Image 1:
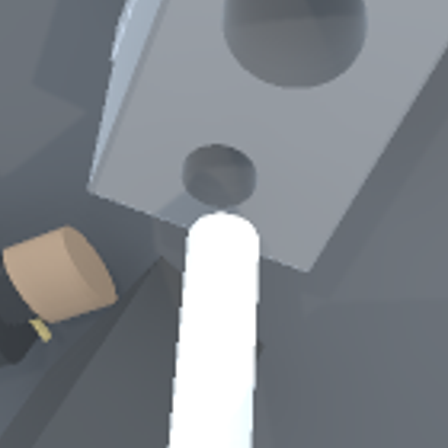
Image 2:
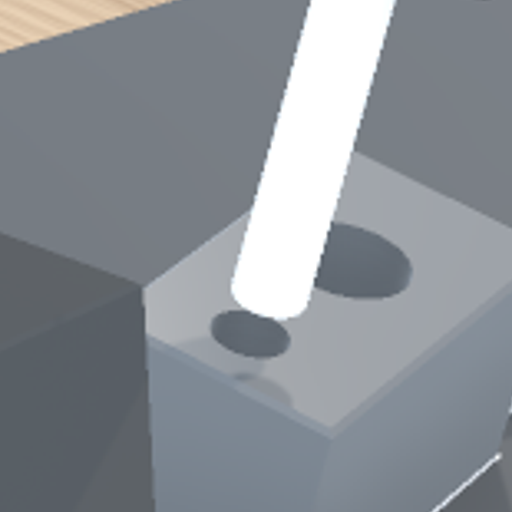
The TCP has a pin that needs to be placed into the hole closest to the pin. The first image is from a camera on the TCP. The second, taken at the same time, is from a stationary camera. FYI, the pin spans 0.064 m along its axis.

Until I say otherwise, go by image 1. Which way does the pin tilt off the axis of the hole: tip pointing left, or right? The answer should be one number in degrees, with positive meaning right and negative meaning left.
-1

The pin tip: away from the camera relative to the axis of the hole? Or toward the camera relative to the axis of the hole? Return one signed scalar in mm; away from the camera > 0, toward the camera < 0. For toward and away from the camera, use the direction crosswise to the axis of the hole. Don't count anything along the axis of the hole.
3.9

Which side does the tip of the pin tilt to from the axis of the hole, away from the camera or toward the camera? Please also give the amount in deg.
Toward, 1 degree
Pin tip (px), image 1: (223, 241)
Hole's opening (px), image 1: (219, 176)
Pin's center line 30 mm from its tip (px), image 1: (212, 405)
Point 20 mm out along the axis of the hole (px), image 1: (210, 273)
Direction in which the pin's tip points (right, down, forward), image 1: [-0.02, -0.81, 0.59]
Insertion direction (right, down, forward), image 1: [-0.01, -0.79, 0.61]
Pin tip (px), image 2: (269, 295)
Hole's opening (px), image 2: (250, 334)
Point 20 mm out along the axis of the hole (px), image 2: (284, 205)
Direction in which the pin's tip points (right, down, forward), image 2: [-0.19, 0.80, 0.57]
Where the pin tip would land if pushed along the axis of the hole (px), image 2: (253, 352)
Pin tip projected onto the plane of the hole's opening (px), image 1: (227, 200)

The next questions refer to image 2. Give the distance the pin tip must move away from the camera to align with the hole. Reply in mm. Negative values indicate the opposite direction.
4.0

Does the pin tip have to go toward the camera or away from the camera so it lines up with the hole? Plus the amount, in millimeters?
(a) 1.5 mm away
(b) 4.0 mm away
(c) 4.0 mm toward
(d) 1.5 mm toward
b
